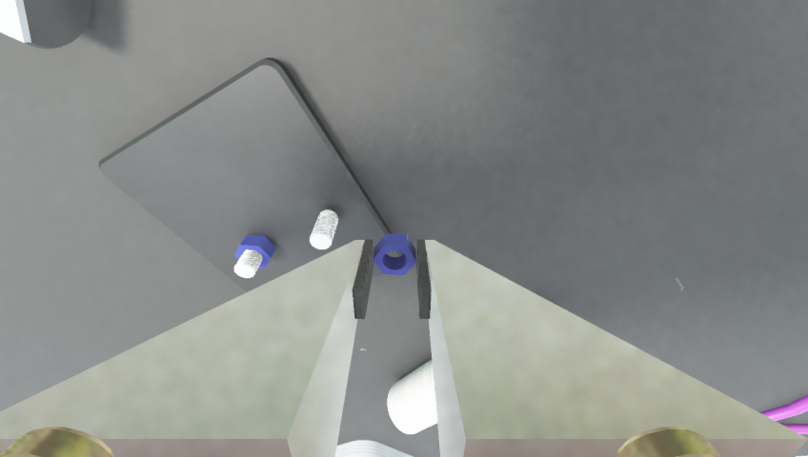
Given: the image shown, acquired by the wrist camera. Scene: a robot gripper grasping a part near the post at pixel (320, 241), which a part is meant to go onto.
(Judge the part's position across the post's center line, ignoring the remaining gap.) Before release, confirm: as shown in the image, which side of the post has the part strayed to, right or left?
Right
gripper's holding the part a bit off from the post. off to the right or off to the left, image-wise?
to the right
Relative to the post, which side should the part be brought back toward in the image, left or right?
Left
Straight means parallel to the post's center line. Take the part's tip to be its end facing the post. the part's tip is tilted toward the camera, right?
no
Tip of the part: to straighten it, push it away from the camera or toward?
Toward
